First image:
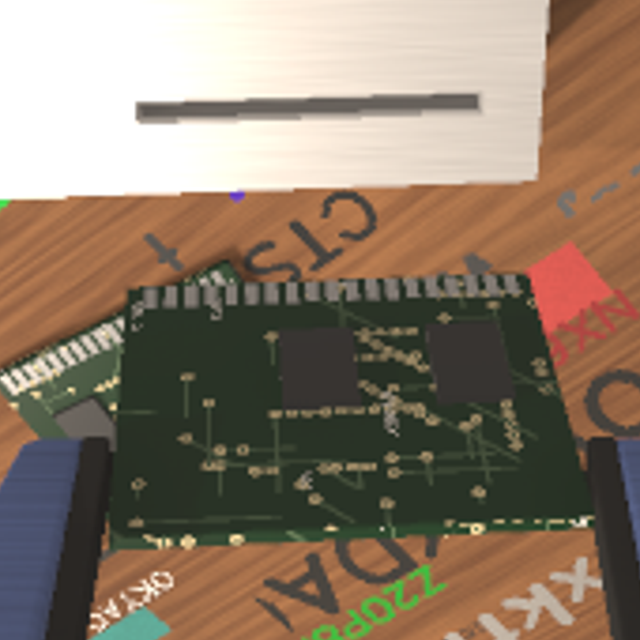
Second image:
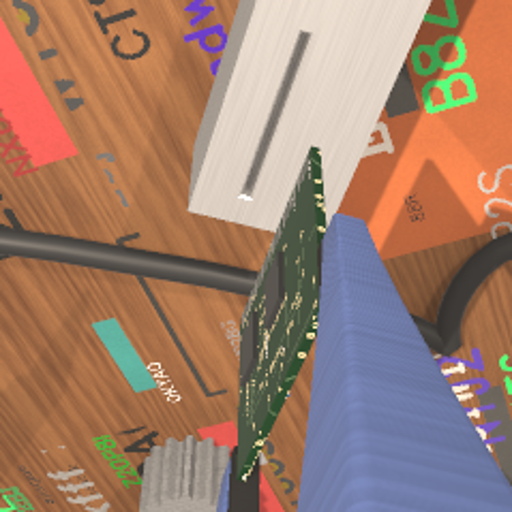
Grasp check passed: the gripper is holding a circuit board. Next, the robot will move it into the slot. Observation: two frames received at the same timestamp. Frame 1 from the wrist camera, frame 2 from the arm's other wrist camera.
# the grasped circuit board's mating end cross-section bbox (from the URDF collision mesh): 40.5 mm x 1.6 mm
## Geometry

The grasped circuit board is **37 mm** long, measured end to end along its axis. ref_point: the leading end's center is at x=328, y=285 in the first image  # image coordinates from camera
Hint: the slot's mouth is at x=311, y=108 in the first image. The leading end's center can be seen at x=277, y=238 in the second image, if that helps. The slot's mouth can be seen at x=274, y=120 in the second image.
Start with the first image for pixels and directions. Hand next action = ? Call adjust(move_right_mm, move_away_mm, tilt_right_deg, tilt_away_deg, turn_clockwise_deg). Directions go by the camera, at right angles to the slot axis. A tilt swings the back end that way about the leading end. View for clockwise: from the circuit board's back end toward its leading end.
adjust(0.0, 0.2, 0, 0, 0)
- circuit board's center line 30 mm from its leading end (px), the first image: x=347, y=477
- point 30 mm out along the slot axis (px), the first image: x=323, y=241
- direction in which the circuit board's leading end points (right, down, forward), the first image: [-0.07, -0.54, 0.84]
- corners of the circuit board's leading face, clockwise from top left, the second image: x=310, y=145, x=319, y=148, x=249, y=319, x=240, y=317
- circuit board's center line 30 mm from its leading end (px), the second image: x=279, y=363
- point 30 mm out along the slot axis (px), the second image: x=276, y=208
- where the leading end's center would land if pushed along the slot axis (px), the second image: x=275, y=121
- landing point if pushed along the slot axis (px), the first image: x=311, y=106
